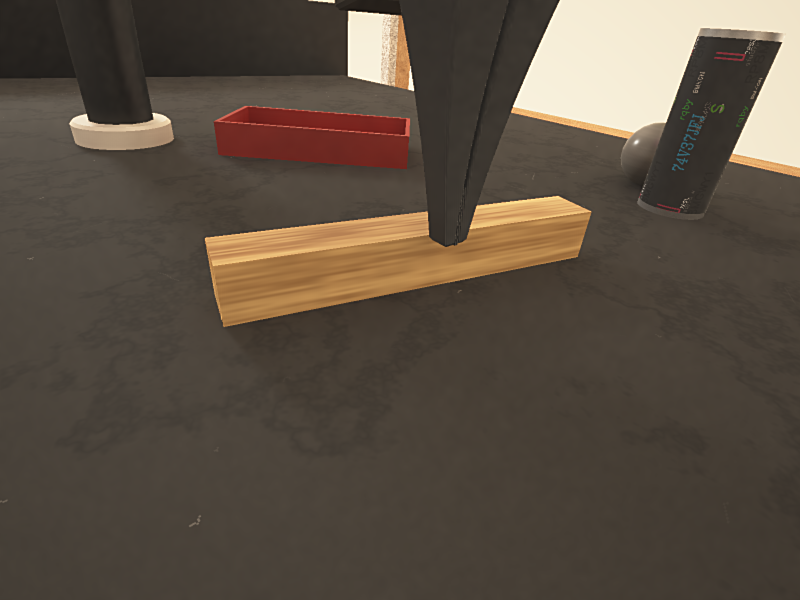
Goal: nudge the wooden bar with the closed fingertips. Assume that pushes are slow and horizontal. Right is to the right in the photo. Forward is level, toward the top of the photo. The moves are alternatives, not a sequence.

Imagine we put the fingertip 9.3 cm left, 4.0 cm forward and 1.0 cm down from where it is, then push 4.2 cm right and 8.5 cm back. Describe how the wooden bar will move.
It slides, and turns counterclockwise by about 30° (seen from above).

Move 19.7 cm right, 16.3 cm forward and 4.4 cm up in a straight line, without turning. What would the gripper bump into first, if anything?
The can

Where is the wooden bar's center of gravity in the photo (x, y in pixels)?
(422, 249)

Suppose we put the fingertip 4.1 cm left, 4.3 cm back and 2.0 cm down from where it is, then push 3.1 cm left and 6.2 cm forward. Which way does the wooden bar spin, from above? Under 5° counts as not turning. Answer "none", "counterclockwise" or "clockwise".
clockwise

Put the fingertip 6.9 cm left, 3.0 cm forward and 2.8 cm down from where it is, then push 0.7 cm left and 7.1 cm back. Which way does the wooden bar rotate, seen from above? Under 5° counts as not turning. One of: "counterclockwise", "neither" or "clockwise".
counterclockwise

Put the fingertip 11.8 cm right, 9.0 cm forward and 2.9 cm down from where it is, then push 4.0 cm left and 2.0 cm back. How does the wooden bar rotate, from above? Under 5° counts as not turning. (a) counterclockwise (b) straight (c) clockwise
b

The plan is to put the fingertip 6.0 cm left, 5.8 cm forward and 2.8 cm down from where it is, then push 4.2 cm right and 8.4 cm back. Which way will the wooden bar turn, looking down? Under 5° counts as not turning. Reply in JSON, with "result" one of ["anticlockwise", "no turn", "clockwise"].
{"result": "anticlockwise"}

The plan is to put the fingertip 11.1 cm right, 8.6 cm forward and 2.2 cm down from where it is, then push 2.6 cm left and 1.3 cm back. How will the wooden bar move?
It slides along with almost no turn.
